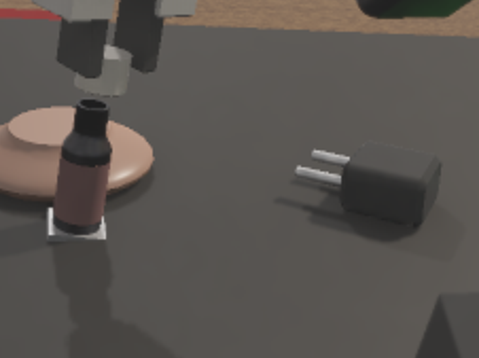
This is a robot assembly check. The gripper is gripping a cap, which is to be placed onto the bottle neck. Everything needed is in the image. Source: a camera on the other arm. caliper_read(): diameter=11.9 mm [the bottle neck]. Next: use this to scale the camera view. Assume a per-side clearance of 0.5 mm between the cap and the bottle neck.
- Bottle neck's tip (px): (93, 104)
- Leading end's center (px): (100, 87)
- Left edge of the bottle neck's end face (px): (76, 101)
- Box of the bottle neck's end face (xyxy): [76, 98, 110, 110]
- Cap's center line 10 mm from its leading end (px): (104, 60)
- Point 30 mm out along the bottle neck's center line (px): (104, 21)
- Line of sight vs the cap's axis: 73.0°
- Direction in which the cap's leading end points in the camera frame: [-0.16, 0.95, 0.26]
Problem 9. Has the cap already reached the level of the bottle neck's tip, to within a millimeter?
No
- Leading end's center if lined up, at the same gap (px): (95, 84)
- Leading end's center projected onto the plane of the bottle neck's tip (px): (97, 107)
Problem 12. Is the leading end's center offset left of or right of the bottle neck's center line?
Right
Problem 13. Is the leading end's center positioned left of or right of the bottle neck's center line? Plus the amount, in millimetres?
Right, 1.6 mm
